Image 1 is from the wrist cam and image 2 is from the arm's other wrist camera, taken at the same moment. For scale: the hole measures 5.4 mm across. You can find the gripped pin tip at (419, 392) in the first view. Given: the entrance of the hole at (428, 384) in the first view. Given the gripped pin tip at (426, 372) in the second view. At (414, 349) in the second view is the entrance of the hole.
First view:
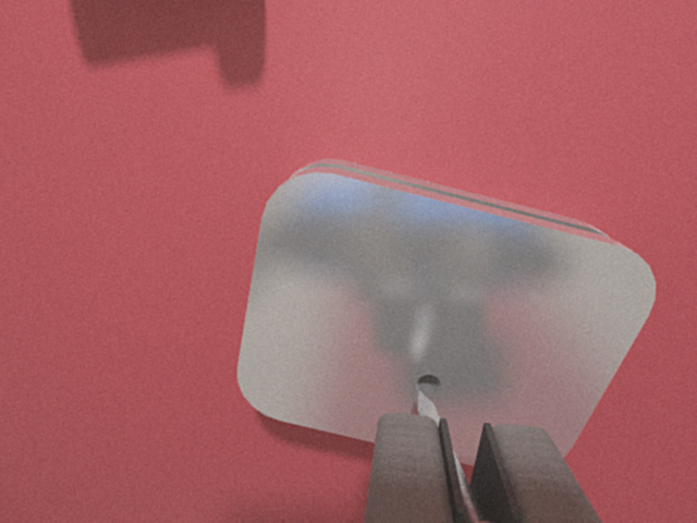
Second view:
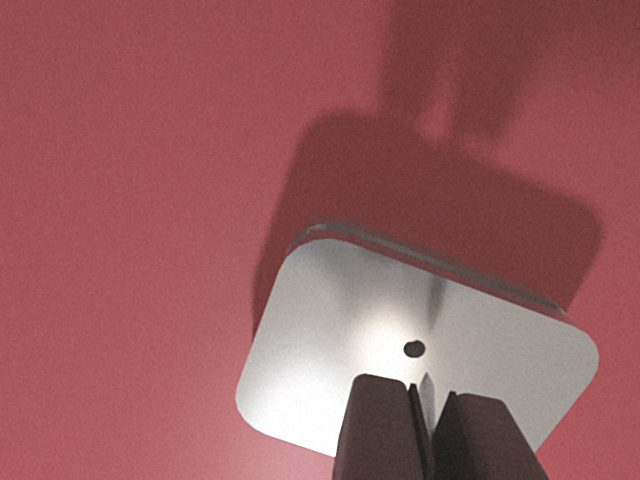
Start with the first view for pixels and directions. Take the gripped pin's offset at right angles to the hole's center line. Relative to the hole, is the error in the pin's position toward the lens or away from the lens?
Toward the lens
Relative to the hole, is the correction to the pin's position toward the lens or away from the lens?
Away from the lens
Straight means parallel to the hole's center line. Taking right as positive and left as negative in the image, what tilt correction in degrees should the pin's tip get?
9.8°
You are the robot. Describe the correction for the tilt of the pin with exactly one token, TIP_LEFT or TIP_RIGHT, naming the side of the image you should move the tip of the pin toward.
TIP_RIGHT
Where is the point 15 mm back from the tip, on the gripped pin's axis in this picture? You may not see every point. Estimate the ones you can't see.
(441, 445)
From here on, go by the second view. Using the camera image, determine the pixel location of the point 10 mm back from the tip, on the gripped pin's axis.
(427, 403)
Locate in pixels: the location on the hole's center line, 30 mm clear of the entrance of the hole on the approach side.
(441, 455)
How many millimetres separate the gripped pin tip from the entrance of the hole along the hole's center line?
5 mm
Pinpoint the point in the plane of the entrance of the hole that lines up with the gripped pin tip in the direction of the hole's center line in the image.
(422, 358)
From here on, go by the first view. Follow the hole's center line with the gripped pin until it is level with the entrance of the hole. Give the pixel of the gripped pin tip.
(417, 376)
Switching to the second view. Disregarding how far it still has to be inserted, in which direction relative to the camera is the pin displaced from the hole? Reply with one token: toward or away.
away
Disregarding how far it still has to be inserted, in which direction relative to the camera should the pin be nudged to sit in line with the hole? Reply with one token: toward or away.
toward
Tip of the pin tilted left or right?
Right
